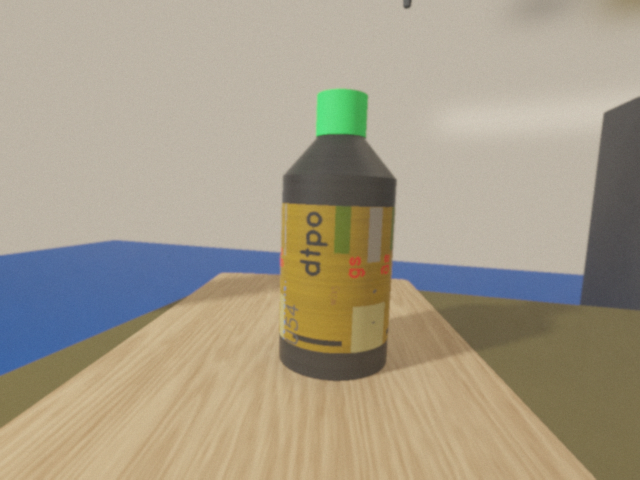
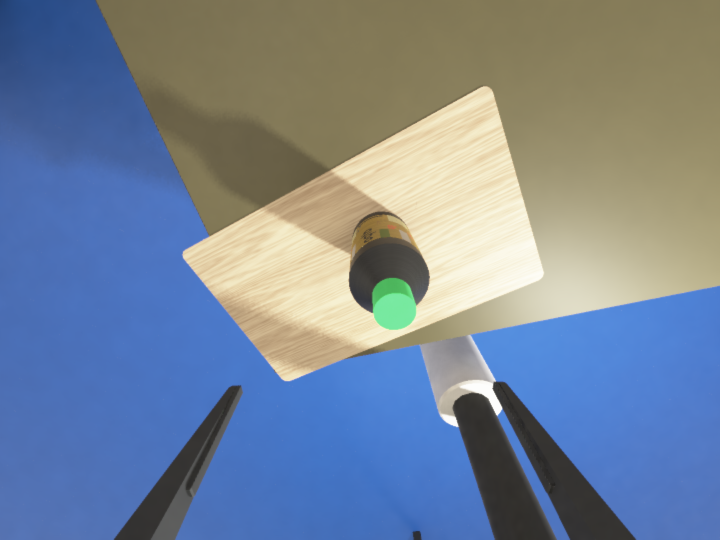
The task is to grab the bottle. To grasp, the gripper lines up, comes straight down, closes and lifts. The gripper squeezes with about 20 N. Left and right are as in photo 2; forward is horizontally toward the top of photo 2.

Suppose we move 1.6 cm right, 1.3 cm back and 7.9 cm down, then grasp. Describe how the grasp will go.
It's held firmly, and lifts cleanly.

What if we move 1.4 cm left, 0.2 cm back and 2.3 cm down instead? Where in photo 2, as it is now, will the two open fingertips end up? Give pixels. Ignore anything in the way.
(231, 354) and (441, 350)

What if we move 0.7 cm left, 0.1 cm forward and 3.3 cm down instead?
(252, 336) and (451, 333)

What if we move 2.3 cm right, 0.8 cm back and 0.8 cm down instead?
(305, 388) and (535, 384)

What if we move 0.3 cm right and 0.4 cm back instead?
(251, 396) and (497, 392)
